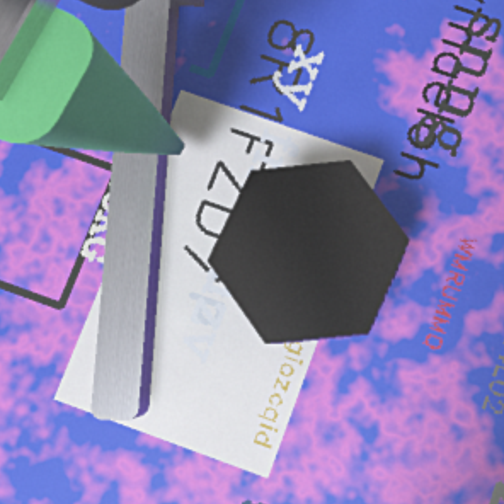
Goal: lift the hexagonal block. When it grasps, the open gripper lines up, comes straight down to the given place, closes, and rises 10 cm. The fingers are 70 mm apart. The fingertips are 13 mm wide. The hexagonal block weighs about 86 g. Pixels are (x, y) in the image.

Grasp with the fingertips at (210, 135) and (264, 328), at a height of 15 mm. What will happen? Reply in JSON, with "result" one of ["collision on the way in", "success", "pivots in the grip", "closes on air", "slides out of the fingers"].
{"result": "collision on the way in"}
